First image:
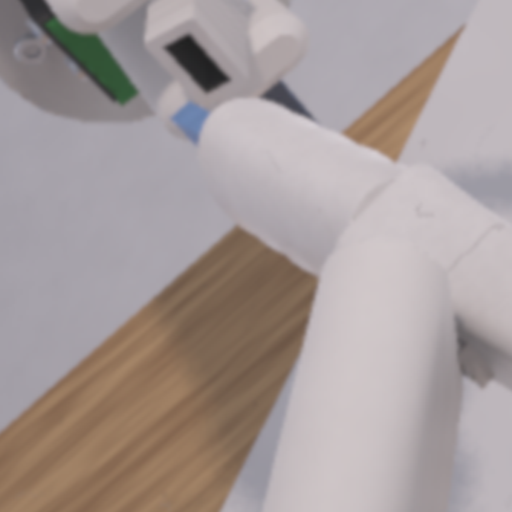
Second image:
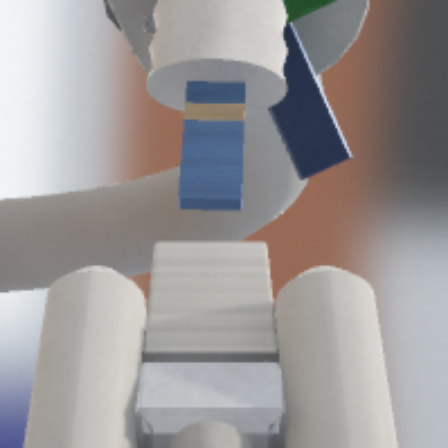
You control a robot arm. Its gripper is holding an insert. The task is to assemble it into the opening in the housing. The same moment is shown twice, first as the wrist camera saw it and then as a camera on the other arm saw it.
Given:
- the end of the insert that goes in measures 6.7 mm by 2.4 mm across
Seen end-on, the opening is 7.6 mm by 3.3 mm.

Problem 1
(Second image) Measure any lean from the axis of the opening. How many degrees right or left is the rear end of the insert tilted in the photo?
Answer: 3° right.
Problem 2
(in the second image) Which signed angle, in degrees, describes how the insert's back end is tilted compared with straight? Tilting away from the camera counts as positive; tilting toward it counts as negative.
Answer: -32°
